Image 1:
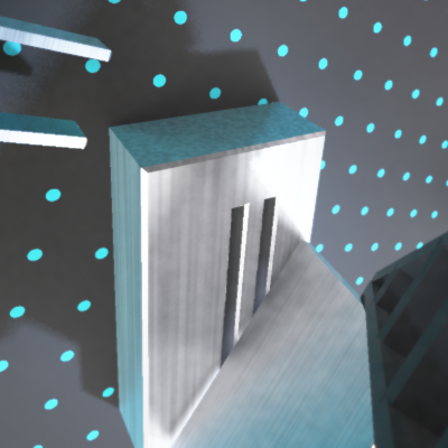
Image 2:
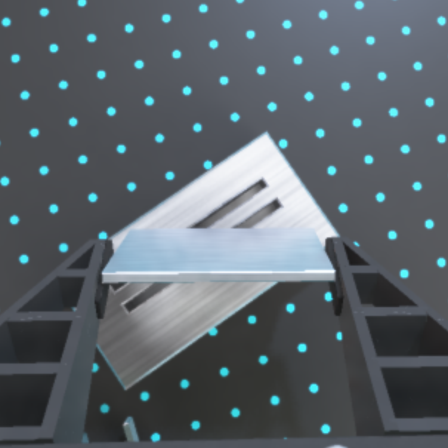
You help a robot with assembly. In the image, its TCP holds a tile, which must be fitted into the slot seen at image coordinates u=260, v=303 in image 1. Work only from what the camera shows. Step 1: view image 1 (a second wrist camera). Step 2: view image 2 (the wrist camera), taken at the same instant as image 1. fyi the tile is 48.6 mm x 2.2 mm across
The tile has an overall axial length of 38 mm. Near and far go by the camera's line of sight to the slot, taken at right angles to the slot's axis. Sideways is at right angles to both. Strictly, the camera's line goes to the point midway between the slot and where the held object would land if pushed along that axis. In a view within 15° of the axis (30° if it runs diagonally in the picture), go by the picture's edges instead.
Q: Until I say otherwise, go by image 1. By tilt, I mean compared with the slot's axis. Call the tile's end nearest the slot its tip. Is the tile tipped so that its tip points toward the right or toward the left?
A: Its tip points toward the right.
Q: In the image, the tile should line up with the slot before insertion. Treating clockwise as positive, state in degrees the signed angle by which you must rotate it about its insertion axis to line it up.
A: -34°
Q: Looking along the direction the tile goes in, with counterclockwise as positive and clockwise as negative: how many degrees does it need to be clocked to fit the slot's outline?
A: 34°
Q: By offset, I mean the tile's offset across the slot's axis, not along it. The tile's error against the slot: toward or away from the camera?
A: Away
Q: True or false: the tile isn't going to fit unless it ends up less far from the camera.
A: True
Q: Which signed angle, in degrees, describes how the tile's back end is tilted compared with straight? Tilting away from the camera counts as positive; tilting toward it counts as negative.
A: -14°
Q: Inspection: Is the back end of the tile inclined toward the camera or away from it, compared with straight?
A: The back end is inclined 14° toward the camera.
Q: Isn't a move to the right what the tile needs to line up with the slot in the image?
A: Yes
